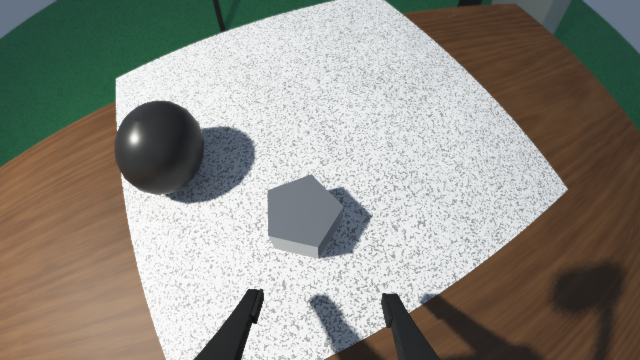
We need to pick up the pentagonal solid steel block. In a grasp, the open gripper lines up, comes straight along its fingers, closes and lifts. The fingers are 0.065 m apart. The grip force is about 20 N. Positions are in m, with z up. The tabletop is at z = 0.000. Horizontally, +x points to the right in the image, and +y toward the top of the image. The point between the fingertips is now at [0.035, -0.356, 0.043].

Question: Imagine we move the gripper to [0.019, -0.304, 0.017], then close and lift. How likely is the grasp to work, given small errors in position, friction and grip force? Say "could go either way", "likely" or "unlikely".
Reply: likely
